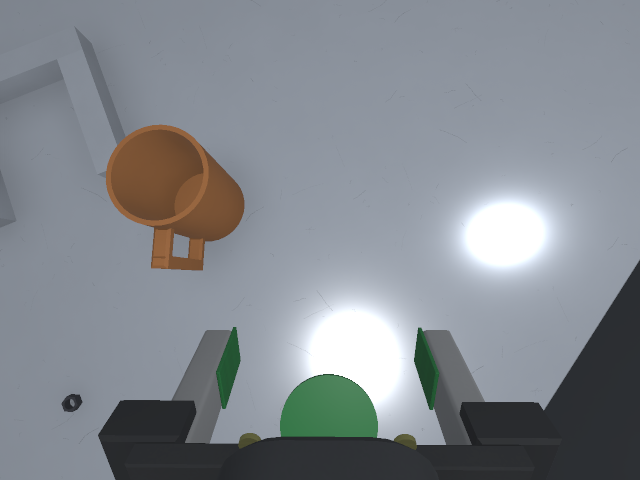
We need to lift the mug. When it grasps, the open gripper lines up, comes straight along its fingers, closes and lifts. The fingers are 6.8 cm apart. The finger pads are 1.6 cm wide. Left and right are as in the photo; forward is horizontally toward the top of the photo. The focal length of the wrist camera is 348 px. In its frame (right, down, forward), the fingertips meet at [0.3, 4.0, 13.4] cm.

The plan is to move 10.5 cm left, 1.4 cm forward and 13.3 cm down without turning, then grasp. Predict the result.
The fingers miss it, and close on air.

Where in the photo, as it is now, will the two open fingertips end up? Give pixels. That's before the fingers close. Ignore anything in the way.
[147, 292] and [234, 292]

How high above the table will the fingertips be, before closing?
5.4 cm

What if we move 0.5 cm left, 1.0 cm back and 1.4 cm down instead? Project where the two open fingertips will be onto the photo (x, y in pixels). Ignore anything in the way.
[234, 361] and [395, 361]

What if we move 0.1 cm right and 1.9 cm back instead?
[240, 395] and [419, 395]

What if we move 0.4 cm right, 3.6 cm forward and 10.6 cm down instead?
[284, 261] and [381, 261]

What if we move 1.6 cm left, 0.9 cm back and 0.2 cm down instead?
[198, 367] and [373, 368]
